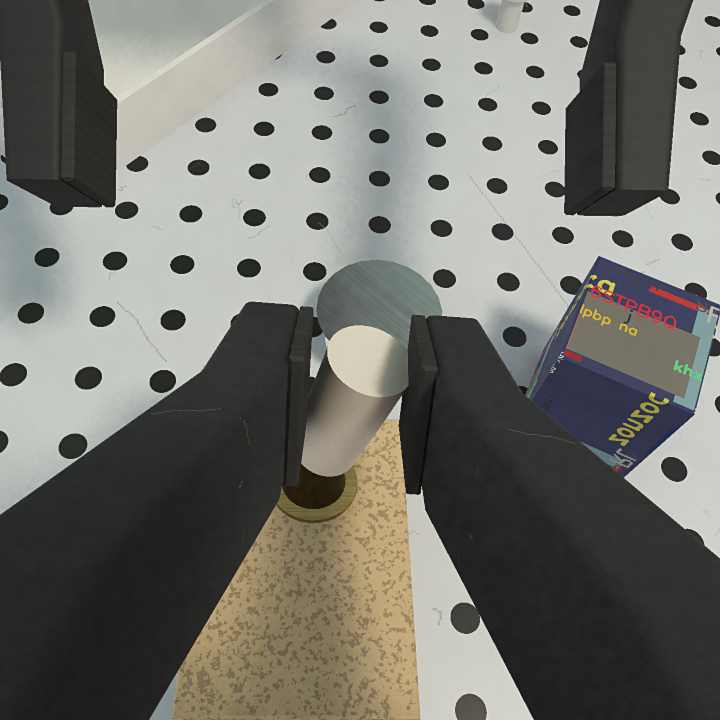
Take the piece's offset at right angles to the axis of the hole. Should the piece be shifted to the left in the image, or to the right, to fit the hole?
It should be shifted to the left.
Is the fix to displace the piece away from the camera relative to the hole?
Yes
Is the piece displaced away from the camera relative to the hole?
No
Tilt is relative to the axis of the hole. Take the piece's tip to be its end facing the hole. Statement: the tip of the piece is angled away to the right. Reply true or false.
false
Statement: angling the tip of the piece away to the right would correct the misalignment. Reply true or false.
true
